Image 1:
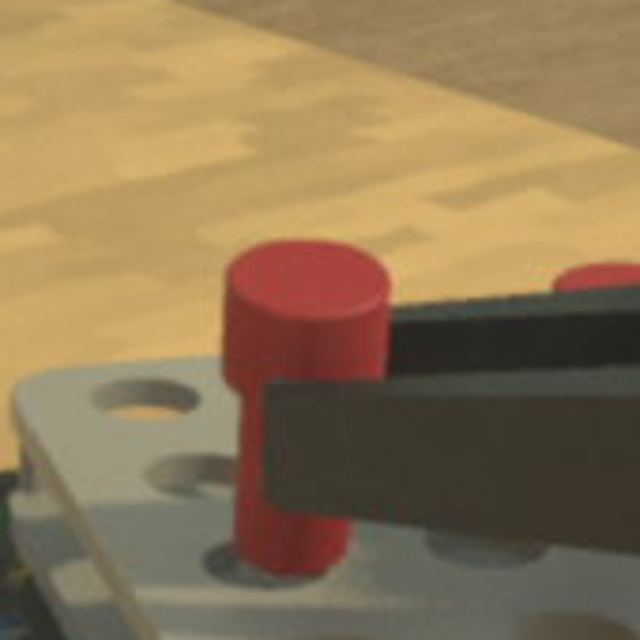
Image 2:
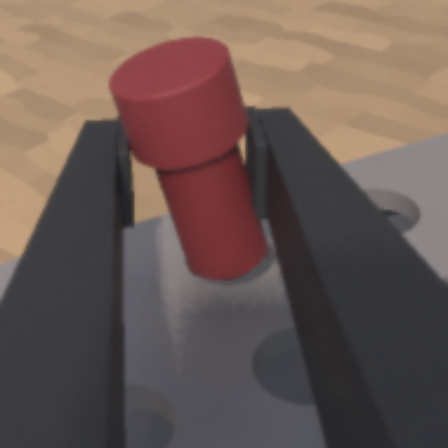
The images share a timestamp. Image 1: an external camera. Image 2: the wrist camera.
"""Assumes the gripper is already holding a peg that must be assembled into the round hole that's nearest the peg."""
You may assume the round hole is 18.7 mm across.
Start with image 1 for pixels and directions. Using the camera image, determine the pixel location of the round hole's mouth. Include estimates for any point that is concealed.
[265, 563]
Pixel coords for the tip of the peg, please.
[289, 553]
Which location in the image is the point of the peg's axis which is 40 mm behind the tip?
[305, 311]
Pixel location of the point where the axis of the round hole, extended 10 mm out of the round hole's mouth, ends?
[267, 500]
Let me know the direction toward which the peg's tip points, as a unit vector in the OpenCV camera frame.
[0.02, 0.80, 0.59]
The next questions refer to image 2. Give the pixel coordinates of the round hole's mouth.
[229, 256]
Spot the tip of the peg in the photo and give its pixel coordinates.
[229, 259]
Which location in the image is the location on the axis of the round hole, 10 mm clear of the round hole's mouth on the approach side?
[225, 216]
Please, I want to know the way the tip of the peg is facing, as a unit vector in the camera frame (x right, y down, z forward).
[0.30, 0.86, 0.42]
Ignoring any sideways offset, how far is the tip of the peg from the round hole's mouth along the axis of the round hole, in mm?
2 mm
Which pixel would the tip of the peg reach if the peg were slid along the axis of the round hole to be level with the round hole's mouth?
[230, 266]
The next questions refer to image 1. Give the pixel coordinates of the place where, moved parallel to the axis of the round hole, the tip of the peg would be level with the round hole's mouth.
[288, 564]
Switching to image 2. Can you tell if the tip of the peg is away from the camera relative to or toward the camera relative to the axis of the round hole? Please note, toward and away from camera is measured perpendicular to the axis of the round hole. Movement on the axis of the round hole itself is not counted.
Toward
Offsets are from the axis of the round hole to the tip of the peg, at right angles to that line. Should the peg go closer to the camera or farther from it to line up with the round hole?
Farther
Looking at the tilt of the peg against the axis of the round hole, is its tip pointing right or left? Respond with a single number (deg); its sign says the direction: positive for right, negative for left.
9
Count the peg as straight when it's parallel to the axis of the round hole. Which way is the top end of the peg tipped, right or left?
It's tipped left.
